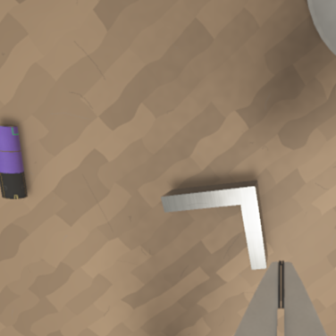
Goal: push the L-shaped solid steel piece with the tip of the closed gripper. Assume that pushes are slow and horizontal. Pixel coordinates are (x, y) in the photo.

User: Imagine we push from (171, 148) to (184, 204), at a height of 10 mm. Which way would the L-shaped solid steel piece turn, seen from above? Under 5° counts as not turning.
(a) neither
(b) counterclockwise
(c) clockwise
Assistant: b
